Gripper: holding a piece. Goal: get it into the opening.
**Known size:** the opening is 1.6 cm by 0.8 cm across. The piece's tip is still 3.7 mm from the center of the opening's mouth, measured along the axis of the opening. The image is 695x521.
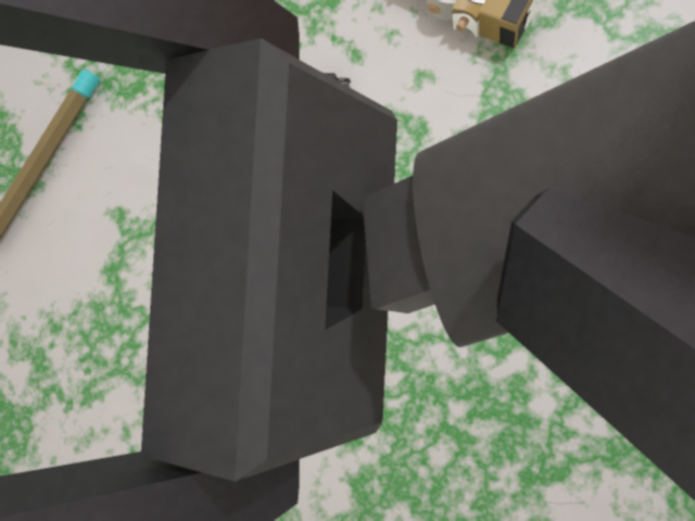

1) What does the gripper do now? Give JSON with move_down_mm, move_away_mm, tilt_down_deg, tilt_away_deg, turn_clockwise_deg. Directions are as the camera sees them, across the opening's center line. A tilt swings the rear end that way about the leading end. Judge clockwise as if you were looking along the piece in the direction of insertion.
{"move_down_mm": -0.2, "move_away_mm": -2.0, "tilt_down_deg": 21, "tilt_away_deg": -2, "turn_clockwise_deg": -21}
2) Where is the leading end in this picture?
(383, 264)
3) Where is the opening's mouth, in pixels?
(347, 261)
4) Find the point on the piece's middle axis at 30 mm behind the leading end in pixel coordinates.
(646, 160)
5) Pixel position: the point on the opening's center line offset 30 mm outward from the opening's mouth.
(619, 269)
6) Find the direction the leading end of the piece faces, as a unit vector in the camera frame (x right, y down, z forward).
[-0.82, 0.33, 0.47]
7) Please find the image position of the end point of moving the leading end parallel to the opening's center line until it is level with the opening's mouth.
(356, 263)
